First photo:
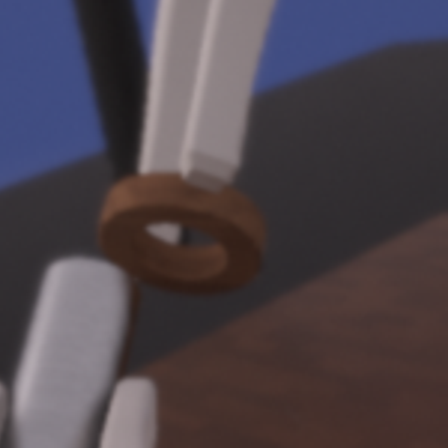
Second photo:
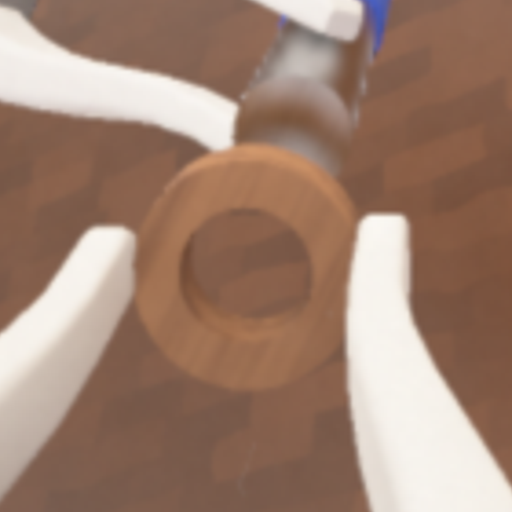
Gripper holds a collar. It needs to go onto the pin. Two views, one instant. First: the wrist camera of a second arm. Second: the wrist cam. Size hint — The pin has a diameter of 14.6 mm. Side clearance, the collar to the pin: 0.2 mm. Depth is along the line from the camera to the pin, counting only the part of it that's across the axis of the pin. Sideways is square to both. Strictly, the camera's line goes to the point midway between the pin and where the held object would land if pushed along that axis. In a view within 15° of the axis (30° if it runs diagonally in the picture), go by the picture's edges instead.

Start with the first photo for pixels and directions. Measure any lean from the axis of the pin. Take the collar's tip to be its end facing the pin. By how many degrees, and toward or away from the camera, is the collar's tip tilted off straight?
3 degrees, away from the camera.
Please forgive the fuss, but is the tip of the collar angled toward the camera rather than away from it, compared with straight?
No
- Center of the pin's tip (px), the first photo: x=93, y=287
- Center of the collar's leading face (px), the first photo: x=178, y=252
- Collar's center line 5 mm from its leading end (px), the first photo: x=184, y=224
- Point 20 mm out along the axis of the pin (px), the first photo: x=119, y=179
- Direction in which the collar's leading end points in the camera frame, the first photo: [-0.17, 0.70, -0.70]
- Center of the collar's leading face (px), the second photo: x=255, y=254
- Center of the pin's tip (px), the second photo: x=291, y=135
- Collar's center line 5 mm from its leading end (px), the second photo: x=247, y=272
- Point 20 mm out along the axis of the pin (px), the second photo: x=269, y=193
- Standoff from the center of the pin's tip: 8.0 mm
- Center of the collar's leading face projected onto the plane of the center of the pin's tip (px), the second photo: x=265, y=228
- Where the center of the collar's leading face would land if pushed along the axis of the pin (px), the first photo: x=170, y=298
